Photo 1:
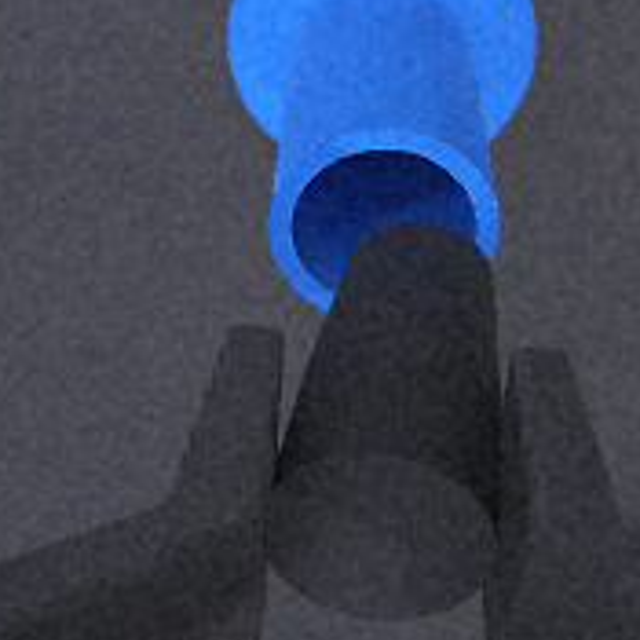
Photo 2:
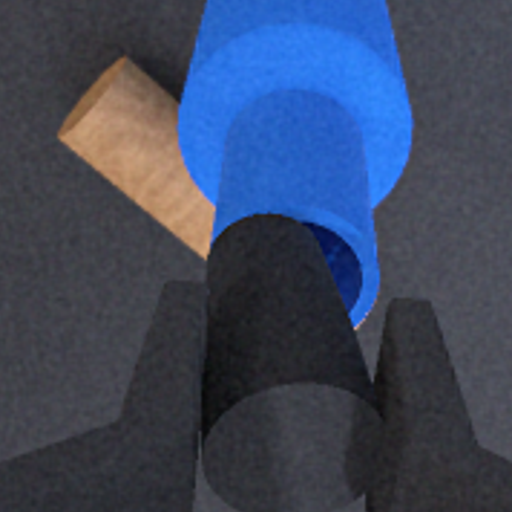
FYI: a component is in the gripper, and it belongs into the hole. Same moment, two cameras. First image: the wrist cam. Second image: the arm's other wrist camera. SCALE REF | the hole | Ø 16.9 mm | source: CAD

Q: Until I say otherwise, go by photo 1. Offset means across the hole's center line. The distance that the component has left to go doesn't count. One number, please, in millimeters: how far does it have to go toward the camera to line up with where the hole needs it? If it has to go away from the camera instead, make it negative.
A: +4.2 mm
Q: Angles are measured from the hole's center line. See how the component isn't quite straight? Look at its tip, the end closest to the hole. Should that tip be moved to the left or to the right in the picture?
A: Left
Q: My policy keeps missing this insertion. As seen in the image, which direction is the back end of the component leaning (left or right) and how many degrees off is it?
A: Left, 7 degrees
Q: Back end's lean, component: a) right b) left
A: b
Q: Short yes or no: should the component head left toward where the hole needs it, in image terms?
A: Yes
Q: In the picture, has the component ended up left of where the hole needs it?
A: No
